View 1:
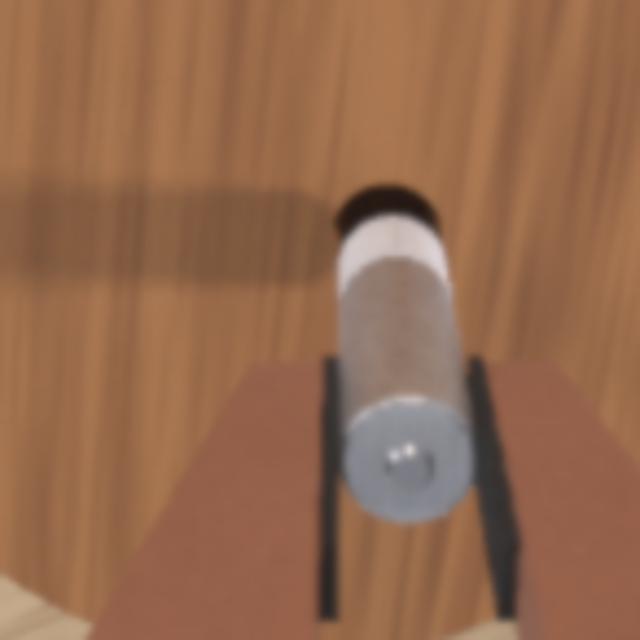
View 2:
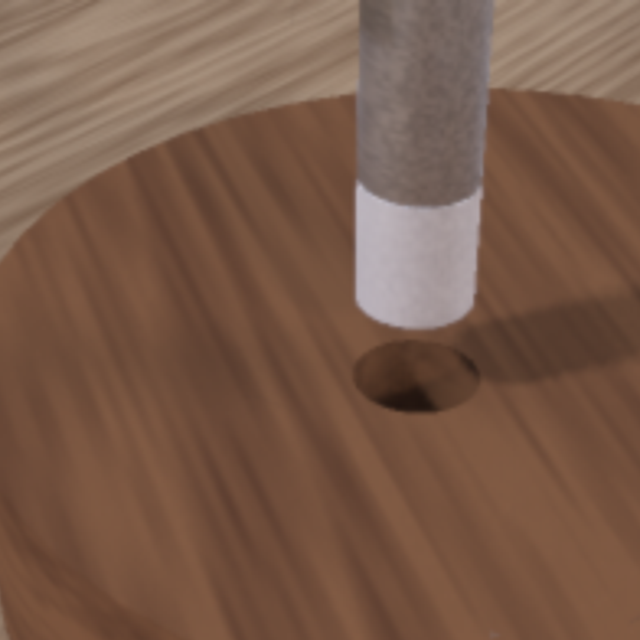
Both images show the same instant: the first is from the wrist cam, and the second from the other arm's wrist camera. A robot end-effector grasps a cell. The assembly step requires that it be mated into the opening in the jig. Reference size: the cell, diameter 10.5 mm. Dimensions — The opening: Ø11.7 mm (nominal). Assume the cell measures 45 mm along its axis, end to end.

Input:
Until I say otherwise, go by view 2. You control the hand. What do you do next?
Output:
It's lined up and straight, so slide it straight in.

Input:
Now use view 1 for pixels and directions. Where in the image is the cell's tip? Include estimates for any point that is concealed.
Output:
(391, 266)

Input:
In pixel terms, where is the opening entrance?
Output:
(387, 236)

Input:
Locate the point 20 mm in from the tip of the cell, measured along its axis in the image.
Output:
(398, 342)

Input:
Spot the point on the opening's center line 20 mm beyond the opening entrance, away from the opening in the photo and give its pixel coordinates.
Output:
(392, 305)

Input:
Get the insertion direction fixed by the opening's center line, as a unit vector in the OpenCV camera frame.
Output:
[0.00, -0.37, 0.93]

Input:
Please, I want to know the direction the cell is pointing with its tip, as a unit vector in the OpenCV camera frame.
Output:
[0.00, -0.37, 0.93]

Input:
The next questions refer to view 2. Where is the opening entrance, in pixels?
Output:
(416, 376)

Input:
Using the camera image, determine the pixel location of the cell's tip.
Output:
(414, 299)

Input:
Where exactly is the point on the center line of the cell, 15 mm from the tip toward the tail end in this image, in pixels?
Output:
(421, 139)

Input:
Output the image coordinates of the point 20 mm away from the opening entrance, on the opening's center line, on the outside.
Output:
(425, 172)

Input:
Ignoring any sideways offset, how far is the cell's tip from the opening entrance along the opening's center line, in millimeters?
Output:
7.7 mm

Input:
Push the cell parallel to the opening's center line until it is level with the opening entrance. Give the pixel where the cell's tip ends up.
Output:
(411, 373)

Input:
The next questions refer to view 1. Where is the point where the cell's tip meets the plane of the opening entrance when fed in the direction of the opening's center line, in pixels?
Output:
(389, 241)
